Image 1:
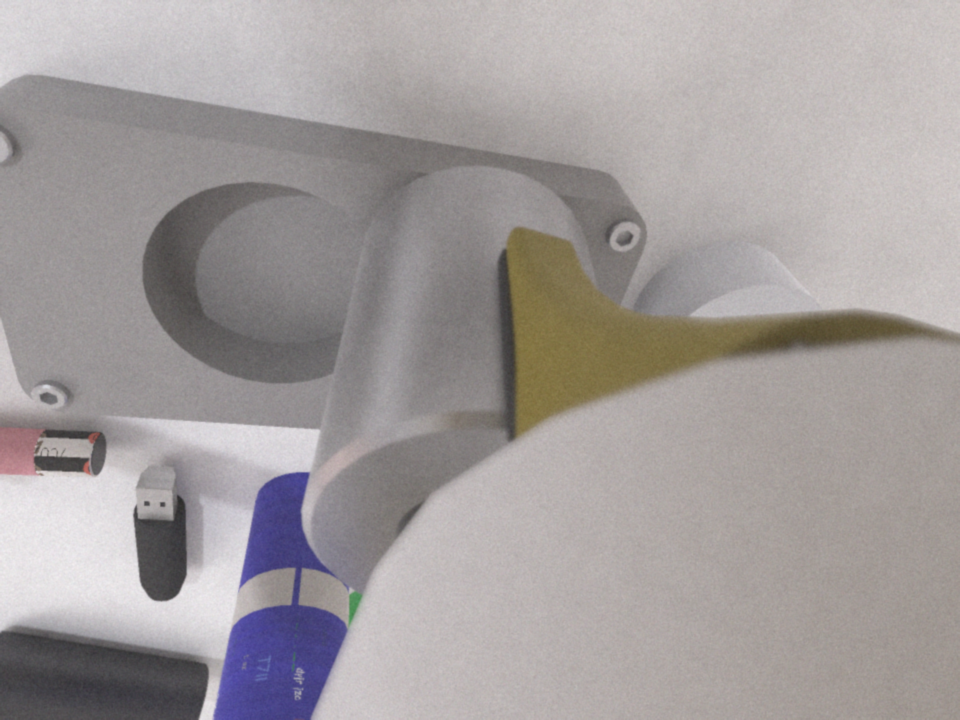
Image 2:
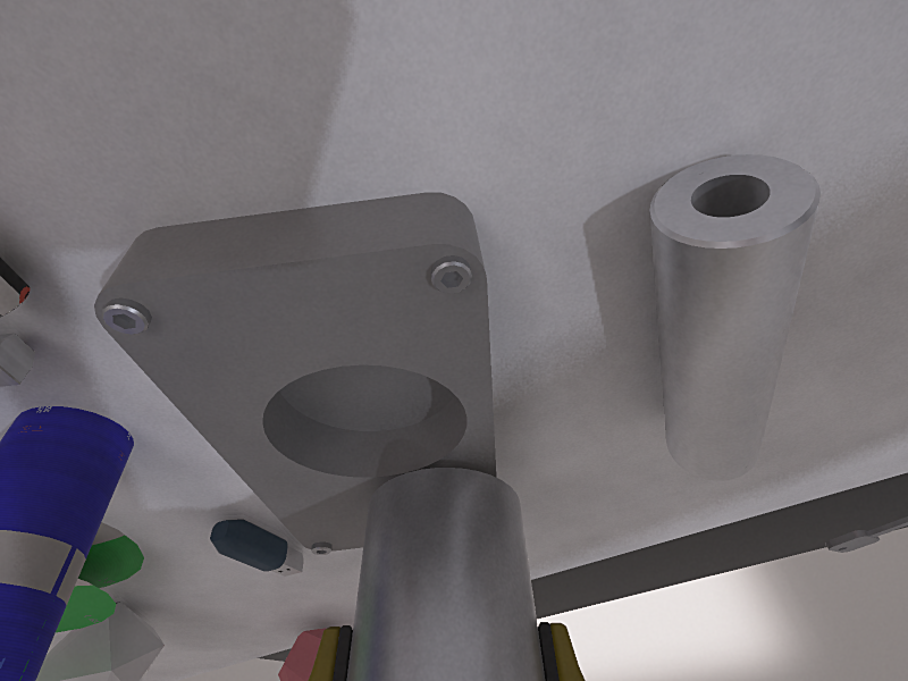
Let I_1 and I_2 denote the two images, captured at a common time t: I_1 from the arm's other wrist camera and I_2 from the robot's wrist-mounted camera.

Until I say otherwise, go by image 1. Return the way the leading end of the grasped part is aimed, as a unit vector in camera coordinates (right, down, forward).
[-0.01, -0.66, 0.75]
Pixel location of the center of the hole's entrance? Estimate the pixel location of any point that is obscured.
(271, 294)
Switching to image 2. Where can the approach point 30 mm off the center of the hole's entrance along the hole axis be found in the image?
(361, 578)
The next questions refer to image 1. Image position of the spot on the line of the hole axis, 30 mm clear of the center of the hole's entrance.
(246, 407)
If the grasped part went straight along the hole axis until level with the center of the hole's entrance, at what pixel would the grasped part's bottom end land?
(471, 258)
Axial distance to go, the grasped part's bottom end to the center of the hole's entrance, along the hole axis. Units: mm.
5 mm
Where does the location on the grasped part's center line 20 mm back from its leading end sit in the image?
(475, 345)
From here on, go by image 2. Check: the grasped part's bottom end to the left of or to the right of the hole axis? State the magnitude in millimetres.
18 mm right
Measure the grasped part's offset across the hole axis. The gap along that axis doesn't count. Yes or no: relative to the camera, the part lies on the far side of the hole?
Yes
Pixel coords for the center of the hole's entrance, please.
(368, 429)
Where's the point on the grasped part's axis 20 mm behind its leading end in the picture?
(445, 591)
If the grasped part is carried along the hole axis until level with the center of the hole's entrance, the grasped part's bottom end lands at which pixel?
(443, 493)
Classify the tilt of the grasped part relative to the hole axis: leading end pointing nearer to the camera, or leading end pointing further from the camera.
further
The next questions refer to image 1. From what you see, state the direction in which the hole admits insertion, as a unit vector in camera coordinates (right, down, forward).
[-0.12, -0.63, 0.77]
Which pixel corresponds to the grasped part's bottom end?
(474, 272)
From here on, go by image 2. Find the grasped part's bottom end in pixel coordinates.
(444, 510)
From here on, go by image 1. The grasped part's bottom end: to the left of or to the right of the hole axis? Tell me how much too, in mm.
36 mm right
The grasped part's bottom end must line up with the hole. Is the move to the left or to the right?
left
